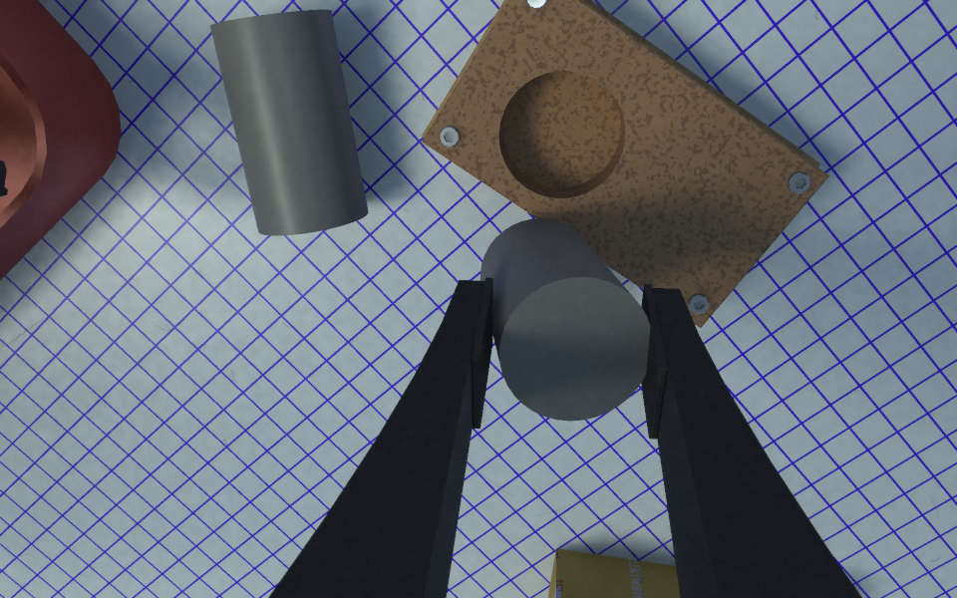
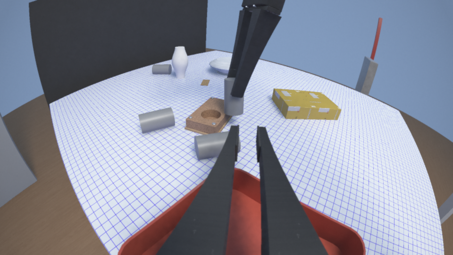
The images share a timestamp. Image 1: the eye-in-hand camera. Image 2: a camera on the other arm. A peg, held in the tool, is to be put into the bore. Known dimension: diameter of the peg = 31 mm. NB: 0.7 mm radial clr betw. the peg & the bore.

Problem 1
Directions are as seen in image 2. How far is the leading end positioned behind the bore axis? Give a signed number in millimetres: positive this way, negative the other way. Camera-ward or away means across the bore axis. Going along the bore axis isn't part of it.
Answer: 2.7
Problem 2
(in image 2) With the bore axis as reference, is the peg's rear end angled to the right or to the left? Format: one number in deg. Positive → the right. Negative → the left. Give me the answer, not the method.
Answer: -3
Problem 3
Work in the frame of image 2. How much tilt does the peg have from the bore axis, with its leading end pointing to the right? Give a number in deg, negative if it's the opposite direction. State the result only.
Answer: 3
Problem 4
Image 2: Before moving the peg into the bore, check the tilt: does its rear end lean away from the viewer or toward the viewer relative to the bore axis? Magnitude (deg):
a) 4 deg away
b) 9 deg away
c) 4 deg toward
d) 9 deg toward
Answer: b
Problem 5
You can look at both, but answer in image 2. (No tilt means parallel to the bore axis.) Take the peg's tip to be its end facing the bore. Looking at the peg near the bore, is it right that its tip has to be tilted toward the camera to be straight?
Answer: No
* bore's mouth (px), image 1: [561, 136]
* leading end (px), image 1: [537, 275]
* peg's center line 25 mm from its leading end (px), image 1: [552, 304]
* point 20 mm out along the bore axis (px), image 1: [562, 147]
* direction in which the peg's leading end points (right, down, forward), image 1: [-0.07, -0.31, 0.95]
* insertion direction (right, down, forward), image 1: [0.10, -0.33, 0.94]
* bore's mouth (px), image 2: [210, 114]
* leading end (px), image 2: [233, 112]
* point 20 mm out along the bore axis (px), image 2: [211, 103]
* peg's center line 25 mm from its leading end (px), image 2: [234, 97]
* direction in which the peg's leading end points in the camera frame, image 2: [-0.01, 0.90, 0.43]
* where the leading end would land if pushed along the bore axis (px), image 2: [233, 114]
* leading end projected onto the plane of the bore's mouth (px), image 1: [538, 269]
